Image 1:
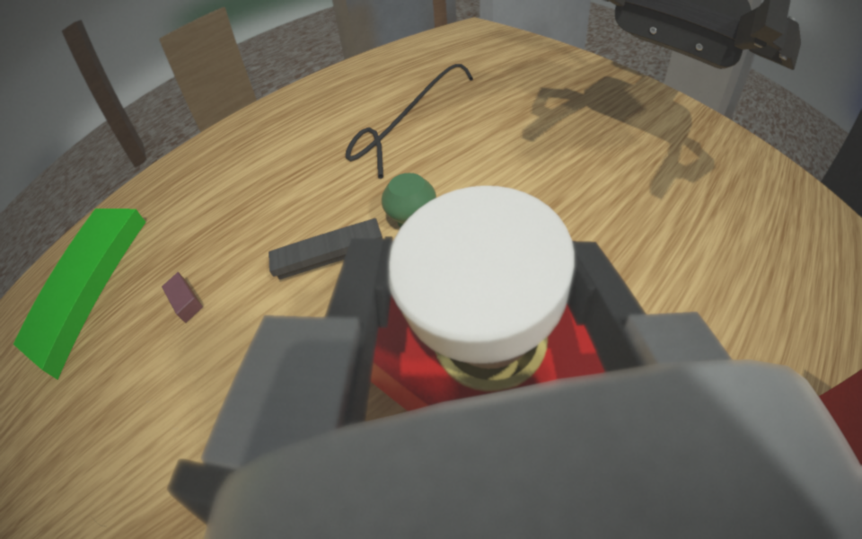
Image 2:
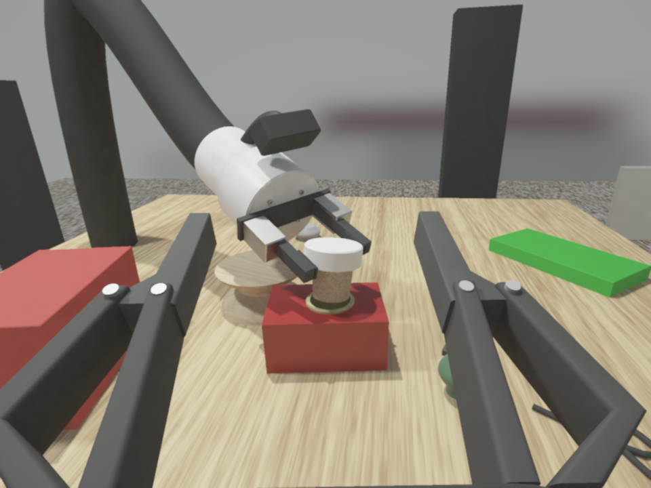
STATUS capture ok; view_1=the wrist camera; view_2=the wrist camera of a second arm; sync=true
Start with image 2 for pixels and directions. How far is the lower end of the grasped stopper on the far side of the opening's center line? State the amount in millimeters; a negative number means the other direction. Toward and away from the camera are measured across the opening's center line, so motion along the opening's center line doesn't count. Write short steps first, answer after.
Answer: Image 2: bottom at [330, 295], opening at [330, 299]
Image 1: bottom at [491, 326], opening at [490, 334]
Let g be the gap along the axis, d the offset away from image 2's camera, and s the offset to the right in image 2
s ≈ 0.8 mm
In image 2 it looks 3.1 mm out along the axis: 0.87 g + 0.49 d = 3.1
In image 1 it looks 2.8 mm out along the axis: 0.45 g - 0.79 d + 0.41 s = 2.8
Solving: g = 4.0 mm, d = -0.8 mm
Answer: -0.8
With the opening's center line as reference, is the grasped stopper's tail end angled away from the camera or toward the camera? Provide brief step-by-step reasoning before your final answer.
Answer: If it were straight, the grasped stopper would be seen about 61° from end-on
It's seen about 68° from end-on
Its tail end leans 68 - 61 = 7° away from the camera, so its bottom points toward the camera
Answer: Away
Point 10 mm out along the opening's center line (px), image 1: [492, 321]
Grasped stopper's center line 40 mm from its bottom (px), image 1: [479, 260]
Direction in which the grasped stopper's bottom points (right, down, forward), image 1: [0.21, 0.55, 0.81]
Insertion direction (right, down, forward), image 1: [0.07, 0.60, 0.80]
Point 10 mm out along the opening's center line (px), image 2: [329, 288]
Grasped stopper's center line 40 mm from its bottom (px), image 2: [333, 249]
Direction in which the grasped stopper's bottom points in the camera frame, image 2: [-0.05, 0.96, 0.26]
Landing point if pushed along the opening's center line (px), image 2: [331, 299]
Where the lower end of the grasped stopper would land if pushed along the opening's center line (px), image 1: [490, 331]
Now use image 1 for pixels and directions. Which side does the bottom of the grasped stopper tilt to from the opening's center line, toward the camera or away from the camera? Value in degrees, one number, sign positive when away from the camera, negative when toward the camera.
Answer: 4
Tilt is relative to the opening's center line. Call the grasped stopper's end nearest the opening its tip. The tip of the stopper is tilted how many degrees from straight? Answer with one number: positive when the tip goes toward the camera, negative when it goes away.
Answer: -4°
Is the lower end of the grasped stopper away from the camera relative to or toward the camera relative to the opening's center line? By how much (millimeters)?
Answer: Away, 1.1 mm
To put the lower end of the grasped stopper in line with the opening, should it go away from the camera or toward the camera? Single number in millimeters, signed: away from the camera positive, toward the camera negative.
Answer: -1.1
